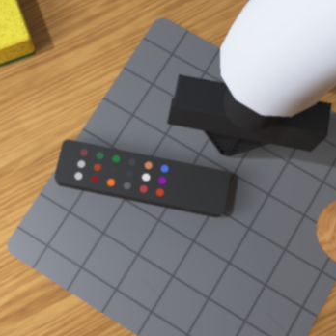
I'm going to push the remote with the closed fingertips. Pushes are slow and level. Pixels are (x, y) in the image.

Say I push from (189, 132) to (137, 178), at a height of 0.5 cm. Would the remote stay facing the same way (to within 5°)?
Yes.
